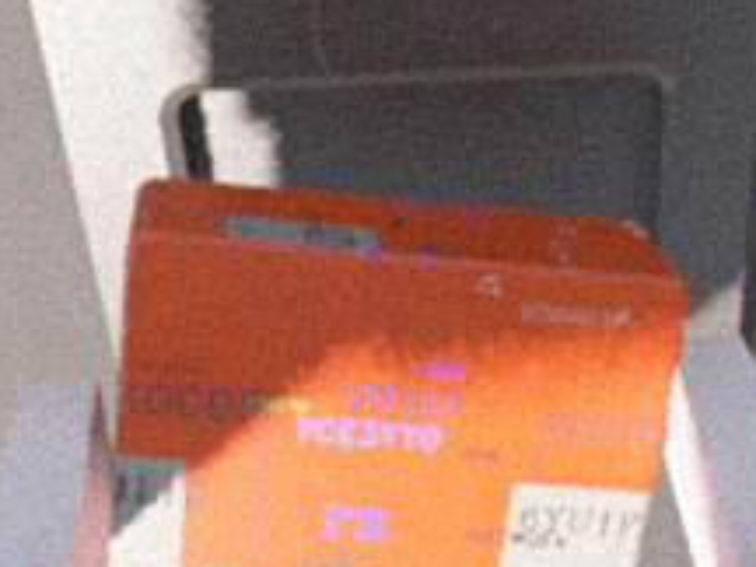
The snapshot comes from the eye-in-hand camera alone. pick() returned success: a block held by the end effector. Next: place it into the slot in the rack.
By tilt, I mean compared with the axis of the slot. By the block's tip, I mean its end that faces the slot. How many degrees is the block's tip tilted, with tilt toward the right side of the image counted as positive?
-7°

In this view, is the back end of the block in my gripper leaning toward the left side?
No

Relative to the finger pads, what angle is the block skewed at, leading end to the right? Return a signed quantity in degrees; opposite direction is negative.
-3

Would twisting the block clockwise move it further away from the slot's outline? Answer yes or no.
Yes

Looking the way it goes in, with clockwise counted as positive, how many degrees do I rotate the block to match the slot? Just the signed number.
-12

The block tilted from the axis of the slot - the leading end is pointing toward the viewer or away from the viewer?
Away

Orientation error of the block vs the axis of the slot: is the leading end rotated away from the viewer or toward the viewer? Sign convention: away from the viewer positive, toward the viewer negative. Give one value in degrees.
16

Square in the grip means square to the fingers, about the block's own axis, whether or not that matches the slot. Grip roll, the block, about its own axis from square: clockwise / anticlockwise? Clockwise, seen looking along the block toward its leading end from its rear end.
Clockwise

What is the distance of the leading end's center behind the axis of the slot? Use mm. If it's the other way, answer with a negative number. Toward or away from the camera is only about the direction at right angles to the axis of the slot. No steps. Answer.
1

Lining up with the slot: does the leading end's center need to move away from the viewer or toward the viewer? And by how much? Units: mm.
Toward, 1 mm

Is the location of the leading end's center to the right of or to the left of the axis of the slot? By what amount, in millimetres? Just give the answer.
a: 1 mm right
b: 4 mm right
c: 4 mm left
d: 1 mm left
c

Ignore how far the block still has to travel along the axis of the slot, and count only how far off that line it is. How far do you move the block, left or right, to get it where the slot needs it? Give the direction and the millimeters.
4 mm right
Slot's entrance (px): (426, 236)
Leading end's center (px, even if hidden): (377, 365)
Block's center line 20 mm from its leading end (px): (394, 440)
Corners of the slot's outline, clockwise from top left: (170, 99), (665, 76), (654, 359), (221, 374)
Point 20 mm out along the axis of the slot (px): (420, 338)
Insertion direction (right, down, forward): [0.04, -0.69, 0.73]
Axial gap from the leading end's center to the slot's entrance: 24 mm
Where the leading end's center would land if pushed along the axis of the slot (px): (388, 244)
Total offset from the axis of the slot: 5 mm
